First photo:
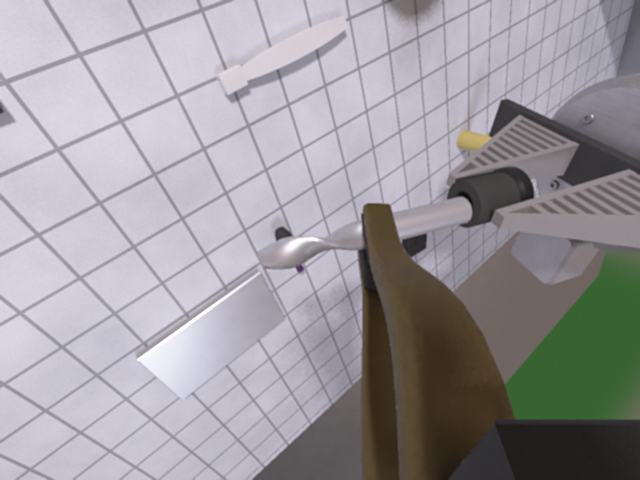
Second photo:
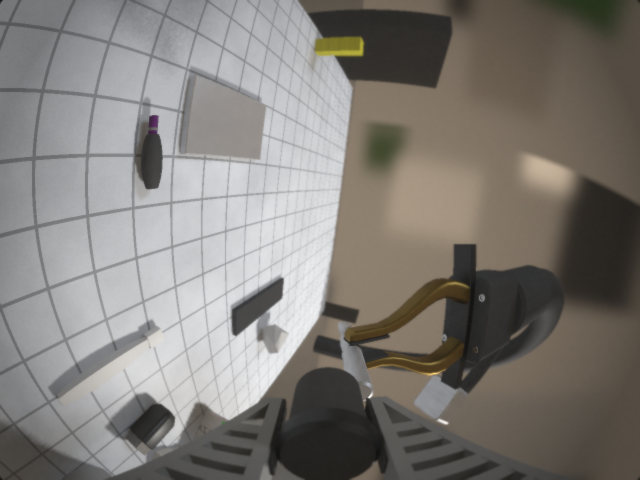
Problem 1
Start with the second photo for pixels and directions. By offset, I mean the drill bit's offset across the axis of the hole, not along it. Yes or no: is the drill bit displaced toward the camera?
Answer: No
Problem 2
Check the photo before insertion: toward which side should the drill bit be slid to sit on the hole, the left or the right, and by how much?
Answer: The left, 10 mm
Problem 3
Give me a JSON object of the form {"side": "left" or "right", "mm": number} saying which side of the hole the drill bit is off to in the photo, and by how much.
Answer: {"side": "right", "mm": 10}
